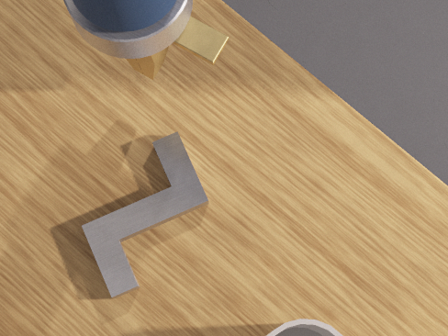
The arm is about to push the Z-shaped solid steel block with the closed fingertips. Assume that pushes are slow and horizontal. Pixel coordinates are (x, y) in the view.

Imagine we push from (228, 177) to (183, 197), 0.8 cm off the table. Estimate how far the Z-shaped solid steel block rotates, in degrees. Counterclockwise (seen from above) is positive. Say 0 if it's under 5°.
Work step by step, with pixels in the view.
In the view, it goes mostly left.
The center of mass is at (146, 214).
The push's line passes through the center of mass.
Pushing left, through the center of mass, slides it with almost no turn.
Answer: 0
